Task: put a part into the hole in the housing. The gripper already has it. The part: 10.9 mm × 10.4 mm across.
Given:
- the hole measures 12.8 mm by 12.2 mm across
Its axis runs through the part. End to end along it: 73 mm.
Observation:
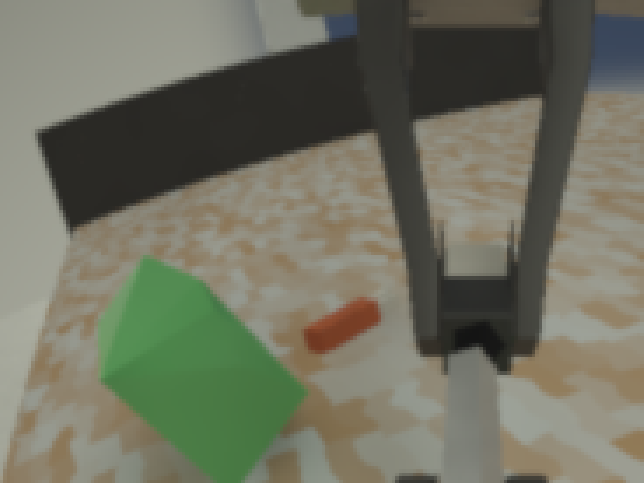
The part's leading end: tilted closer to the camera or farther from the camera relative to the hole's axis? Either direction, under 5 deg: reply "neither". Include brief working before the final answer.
Leading end at [470, 369]
30 mm back along its center line: [470, 440]
If it were straight, that would be at [470, 440]
The difference has a component of 0.0 px closer to the camera
At about 4.61 px/mm, that's 0.0 / 4.61 = 0.0 mm
Its rear end leans asin(0.0 / 30) = 0° that way
Final answer: neither
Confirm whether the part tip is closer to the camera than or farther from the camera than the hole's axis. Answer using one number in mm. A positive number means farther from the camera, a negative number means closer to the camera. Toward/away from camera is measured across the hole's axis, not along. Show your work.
Leading end at [470, 369], hole at [477, 345]
Gap along the axis ≈ 11.8 mm
Pushed straight in, it lands at [470, 346]
Its miss has a component of 1.5 px farther from the camera
Scale that way ≈ 3.93 px/mm
Offset = 1.5 / 3.93 = 0.4 mm
Final answer: 0.4
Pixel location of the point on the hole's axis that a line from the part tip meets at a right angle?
[477, 367]
